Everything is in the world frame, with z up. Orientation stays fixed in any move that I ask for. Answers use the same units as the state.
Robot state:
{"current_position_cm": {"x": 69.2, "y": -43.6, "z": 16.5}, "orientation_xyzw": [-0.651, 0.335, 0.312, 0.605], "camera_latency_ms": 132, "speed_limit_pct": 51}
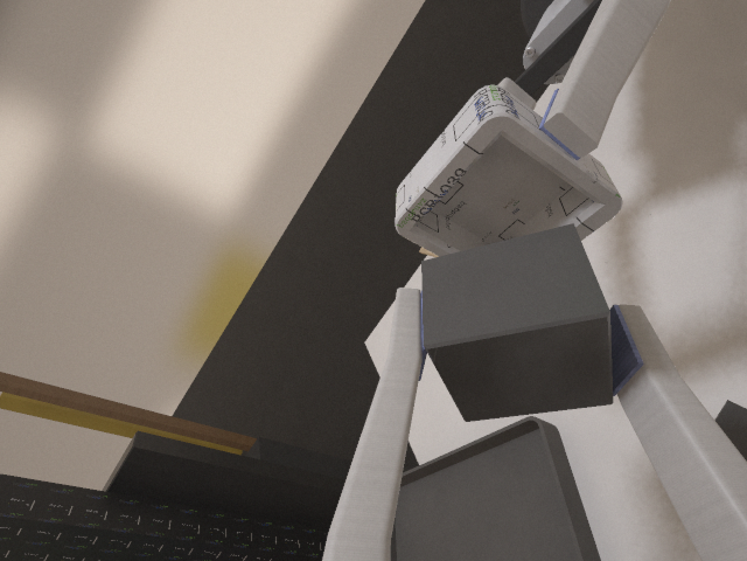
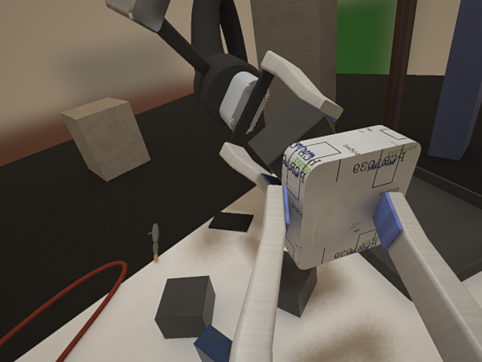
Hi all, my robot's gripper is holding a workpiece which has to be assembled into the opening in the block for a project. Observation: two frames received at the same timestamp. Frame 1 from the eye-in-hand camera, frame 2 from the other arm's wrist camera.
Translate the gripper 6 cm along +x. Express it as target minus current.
{"x": 6.0, "y": 0.0, "z": 0.0}

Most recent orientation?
[-0.651, 0.335, 0.312, 0.605]
